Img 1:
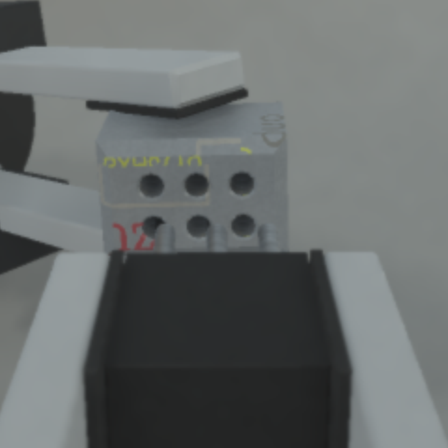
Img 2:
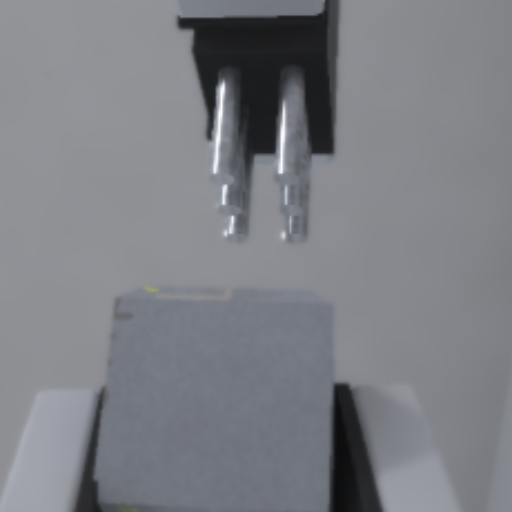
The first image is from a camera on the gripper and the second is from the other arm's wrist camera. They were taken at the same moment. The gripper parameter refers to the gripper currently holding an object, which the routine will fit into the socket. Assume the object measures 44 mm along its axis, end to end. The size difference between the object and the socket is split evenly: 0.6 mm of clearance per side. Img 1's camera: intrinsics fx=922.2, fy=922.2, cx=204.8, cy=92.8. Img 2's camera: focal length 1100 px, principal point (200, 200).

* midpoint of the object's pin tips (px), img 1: (216, 255)
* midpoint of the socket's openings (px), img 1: (197, 207)
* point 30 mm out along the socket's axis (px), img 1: (187, 288)
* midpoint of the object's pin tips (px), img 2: (260, 210)
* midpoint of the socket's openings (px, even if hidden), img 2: (246, 338)
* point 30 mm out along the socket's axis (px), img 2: (259, 118)
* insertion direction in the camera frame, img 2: [-0.08, 0.89, -0.45]
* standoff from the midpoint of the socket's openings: 18.7 mm
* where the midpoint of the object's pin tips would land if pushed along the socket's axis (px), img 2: (252, 350)
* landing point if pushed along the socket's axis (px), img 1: (219, 208)

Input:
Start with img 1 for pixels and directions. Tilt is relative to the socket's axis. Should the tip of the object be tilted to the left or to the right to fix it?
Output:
The tip should be tilted to the right.

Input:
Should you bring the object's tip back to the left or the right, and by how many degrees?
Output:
The right, 2°

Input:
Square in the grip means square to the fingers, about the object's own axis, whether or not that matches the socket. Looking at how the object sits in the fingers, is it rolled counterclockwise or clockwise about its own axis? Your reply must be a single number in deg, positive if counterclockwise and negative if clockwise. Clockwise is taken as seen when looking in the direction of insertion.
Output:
0

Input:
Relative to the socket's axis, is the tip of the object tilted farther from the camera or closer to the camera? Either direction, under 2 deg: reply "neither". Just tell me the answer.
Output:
neither

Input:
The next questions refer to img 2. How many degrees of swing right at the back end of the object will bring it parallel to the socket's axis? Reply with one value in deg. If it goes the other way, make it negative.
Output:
-1

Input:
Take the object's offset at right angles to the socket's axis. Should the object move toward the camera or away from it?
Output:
toward

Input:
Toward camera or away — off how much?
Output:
3.9 mm away from the camera.

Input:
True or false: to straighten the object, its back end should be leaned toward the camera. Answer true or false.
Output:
true

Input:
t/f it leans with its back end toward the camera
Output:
false
